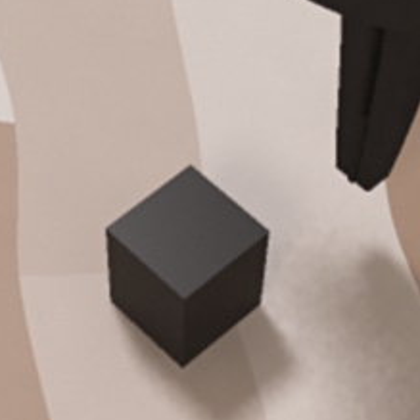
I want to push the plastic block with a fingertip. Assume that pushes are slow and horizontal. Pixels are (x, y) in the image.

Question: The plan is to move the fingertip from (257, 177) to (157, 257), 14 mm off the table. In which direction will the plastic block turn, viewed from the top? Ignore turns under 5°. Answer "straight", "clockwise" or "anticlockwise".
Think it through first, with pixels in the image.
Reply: In the image, it goes mostly left.
The center of mass is at (186, 267). Projected to the push's height, it's at (186, 273).
The push's line passes above the center of mass.
Pushing left, above the center of mass, turns it counterclockwise.
Answer: anticlockwise
